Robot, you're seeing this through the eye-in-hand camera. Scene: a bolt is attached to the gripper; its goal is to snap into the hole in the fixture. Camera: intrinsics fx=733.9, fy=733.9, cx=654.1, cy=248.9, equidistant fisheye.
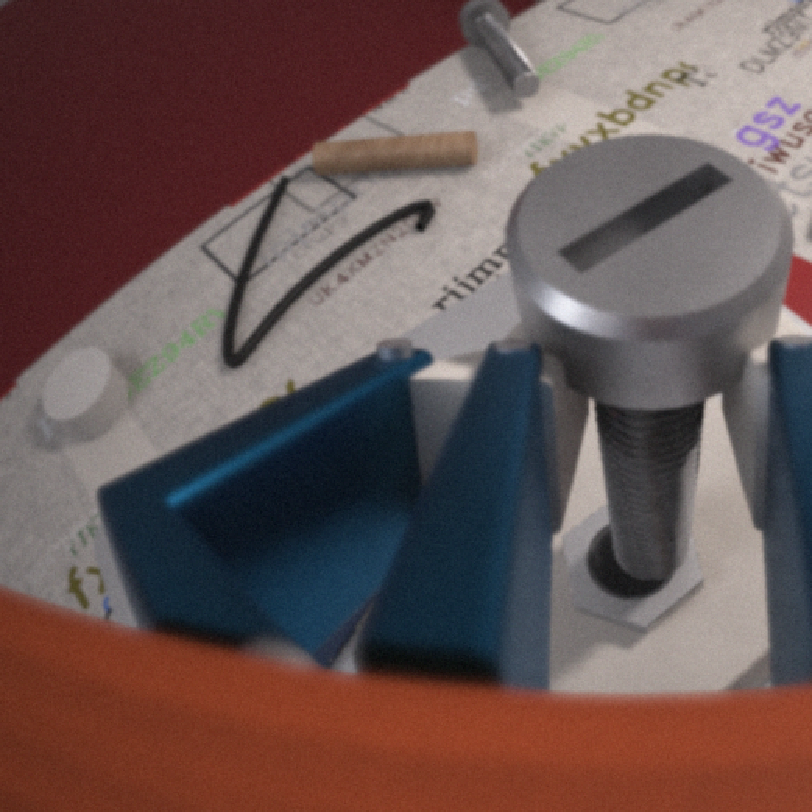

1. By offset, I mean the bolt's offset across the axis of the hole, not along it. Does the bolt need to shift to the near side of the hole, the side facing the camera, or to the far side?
near
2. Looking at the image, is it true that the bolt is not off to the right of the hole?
No
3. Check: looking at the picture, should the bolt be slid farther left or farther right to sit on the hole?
Farther left
